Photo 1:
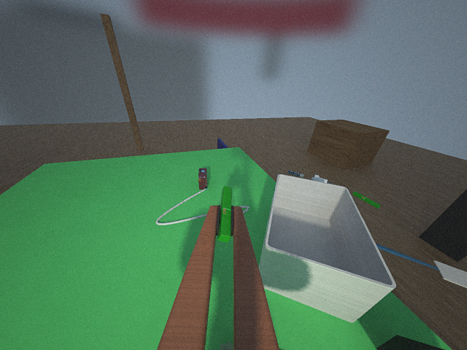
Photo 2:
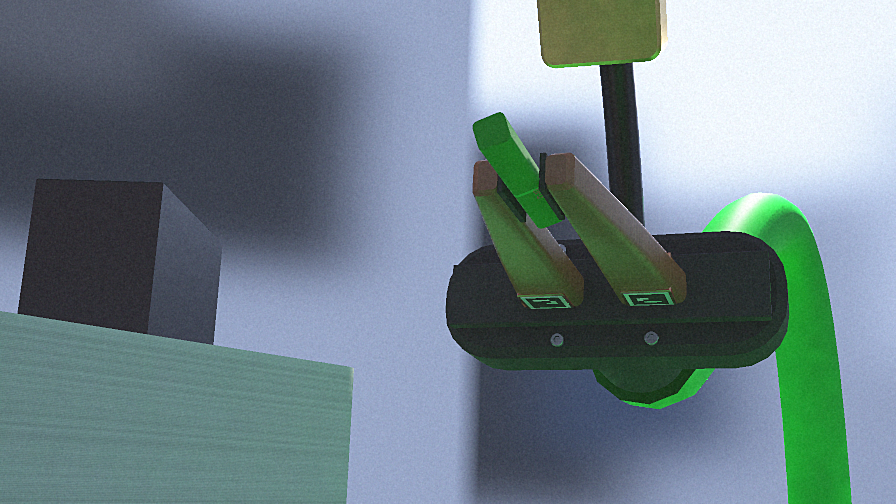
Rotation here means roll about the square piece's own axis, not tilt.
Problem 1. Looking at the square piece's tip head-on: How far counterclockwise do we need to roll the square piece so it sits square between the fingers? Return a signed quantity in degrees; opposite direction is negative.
-19

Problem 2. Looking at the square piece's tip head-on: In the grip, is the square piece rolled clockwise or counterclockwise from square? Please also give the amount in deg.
counterclockwise, 19 deg

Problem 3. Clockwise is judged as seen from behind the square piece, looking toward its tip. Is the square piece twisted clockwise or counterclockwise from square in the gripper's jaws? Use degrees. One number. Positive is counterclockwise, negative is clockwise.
-19
